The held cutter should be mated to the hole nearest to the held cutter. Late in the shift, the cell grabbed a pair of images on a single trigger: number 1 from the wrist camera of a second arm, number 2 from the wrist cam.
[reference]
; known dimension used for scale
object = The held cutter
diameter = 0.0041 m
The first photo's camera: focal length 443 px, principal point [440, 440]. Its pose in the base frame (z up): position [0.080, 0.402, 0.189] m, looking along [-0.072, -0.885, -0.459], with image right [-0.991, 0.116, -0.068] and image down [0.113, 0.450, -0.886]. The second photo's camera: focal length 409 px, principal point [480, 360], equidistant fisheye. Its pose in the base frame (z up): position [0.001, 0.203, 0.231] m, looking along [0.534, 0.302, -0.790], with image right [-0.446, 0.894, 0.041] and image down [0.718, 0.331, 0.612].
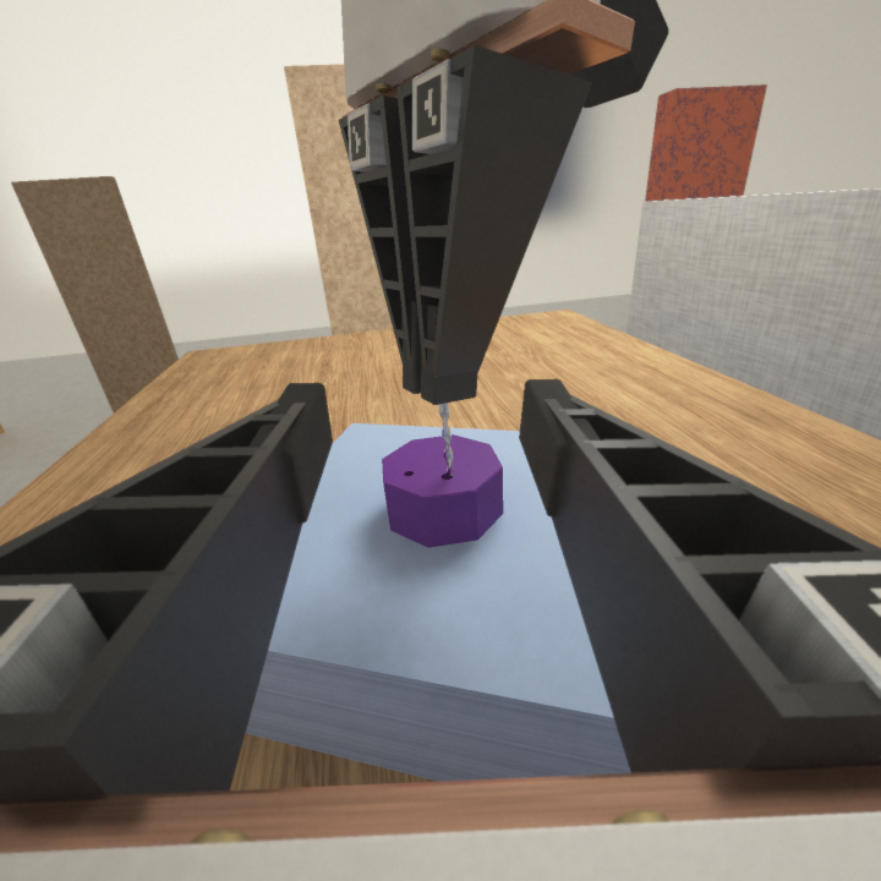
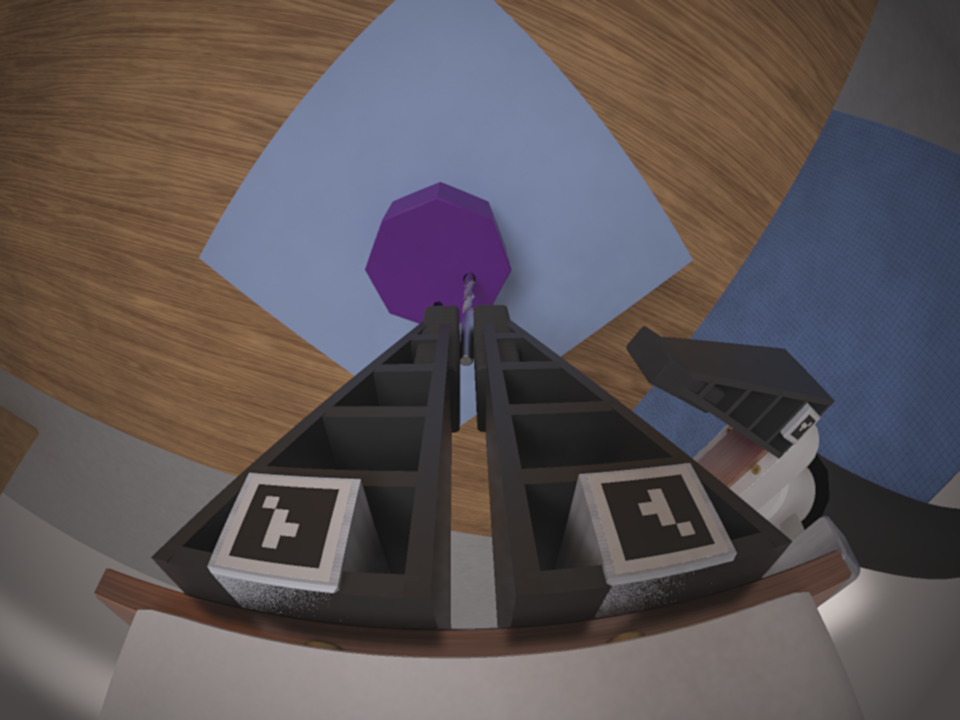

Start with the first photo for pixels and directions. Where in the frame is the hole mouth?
[447, 476]
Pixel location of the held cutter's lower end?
[450, 475]
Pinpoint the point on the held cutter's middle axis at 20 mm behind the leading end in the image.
[446, 434]
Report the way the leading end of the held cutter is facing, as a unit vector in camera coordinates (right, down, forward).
[0.09, 0.90, 0.43]
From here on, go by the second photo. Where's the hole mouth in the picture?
[469, 279]
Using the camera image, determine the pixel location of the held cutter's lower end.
[470, 275]
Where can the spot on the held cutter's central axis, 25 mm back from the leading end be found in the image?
[468, 307]
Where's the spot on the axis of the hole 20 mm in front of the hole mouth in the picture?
[470, 304]
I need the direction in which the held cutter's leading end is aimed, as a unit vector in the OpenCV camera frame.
[0.00, -0.62, 0.79]
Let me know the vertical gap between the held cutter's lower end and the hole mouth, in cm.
0.0
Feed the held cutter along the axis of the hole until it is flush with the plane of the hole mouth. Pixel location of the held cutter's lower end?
[470, 275]
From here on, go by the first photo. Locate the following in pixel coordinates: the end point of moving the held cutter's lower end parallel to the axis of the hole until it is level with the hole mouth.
[450, 475]
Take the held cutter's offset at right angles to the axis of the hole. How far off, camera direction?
1 mm too far from the camera.
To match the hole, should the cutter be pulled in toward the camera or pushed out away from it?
Pulled in
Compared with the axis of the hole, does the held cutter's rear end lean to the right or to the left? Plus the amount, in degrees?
1° left
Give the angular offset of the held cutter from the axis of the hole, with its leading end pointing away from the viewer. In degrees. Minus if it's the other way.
-2
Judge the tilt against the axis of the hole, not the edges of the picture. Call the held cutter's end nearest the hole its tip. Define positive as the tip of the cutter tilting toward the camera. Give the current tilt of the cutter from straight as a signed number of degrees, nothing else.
2
